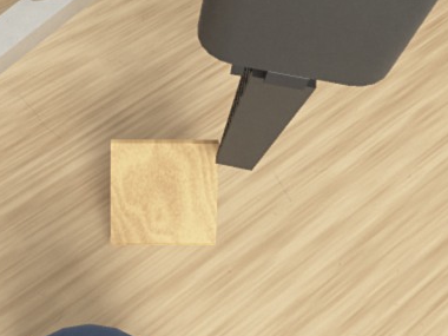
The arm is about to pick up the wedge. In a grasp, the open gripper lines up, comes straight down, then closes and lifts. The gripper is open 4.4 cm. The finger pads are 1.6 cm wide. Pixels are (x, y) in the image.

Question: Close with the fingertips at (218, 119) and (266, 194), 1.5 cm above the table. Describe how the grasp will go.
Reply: The fingers miss it, and close on air.
